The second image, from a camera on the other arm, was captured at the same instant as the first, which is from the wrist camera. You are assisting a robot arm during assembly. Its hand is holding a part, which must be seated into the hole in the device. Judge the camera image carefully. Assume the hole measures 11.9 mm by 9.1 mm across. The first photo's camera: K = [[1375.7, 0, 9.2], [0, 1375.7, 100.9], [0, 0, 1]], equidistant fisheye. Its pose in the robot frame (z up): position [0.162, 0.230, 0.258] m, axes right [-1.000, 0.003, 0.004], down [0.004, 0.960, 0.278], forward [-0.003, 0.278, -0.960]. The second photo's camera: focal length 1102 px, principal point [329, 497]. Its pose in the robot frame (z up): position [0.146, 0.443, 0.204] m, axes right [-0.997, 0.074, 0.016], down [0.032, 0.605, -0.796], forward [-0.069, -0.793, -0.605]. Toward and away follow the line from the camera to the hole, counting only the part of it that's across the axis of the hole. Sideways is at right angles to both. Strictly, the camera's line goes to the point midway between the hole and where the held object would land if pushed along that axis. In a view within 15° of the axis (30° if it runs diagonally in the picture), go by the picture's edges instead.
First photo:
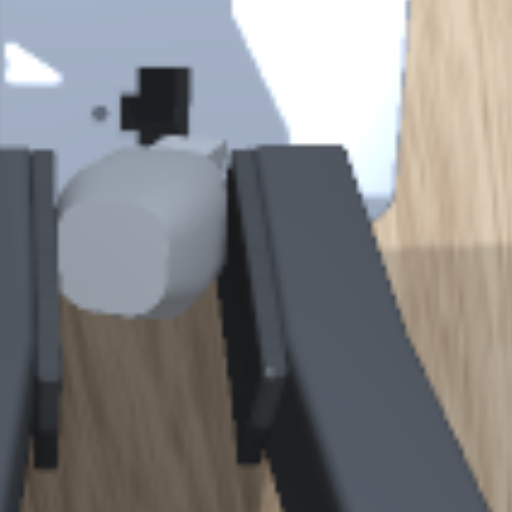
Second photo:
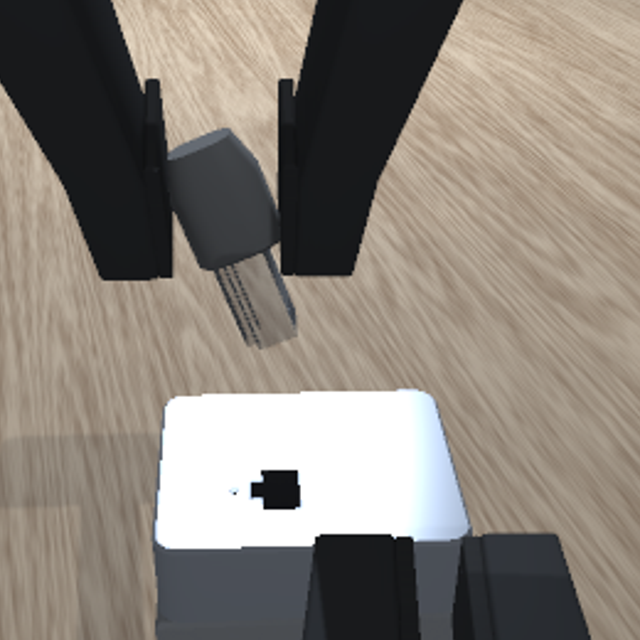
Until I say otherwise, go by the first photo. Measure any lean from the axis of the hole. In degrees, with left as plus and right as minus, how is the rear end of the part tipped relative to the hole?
+16.4°

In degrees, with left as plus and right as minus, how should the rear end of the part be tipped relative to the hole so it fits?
-16.4°

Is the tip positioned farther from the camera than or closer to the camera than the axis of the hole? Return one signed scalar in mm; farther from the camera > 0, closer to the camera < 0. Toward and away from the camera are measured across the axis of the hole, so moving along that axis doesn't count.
-1

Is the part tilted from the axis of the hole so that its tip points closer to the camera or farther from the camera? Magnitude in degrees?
15.8° farther

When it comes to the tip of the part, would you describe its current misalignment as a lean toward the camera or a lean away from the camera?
Away

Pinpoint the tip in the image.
[195, 189]

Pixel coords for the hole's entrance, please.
[163, 112]

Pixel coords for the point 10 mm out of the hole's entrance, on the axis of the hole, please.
[172, 134]

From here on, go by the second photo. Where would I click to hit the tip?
[278, 330]

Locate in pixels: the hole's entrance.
[281, 489]

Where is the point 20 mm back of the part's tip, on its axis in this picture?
[230, 218]

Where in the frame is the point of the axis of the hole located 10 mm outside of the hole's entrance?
[280, 444]

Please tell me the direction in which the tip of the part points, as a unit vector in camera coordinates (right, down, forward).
[0.35, 0.81, 0.48]

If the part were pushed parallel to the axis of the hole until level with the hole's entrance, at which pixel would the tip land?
[280, 487]

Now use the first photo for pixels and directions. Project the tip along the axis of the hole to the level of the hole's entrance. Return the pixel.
[163, 106]

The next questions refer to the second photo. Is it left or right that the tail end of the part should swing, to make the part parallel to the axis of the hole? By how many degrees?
21.4° right

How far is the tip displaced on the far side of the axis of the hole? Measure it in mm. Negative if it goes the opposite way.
1

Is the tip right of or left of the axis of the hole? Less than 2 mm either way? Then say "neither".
neither
